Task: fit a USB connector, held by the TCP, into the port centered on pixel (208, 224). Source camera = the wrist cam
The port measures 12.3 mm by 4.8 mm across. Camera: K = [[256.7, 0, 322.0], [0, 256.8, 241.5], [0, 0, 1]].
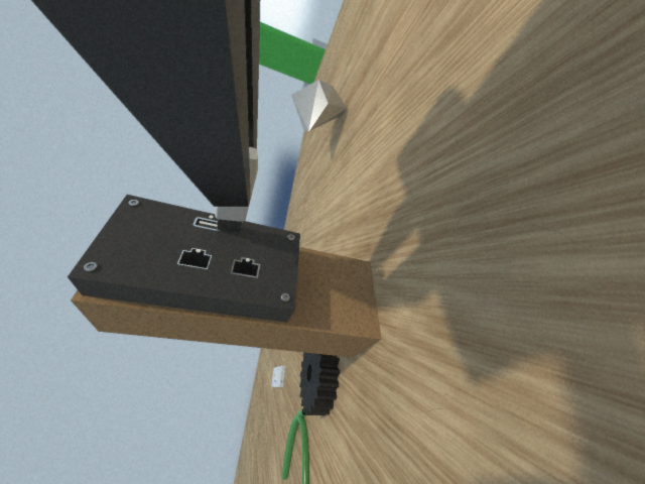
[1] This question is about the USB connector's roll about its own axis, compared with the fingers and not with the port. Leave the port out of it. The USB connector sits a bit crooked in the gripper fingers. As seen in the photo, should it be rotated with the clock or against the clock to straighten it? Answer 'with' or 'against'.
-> with

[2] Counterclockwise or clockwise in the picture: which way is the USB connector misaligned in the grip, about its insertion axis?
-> counterclockwise

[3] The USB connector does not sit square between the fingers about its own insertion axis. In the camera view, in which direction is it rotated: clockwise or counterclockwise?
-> Counterclockwise

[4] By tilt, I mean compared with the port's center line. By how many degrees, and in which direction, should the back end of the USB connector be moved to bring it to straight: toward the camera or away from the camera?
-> 5°, away from the camera

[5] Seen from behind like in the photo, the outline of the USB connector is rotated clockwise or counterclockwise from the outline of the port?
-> counterclockwise

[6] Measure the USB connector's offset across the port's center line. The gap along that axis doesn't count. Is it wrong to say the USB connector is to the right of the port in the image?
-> No

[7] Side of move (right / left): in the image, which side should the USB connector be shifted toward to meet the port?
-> Left

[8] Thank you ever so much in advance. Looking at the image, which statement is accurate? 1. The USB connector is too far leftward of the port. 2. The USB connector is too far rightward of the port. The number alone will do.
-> 2
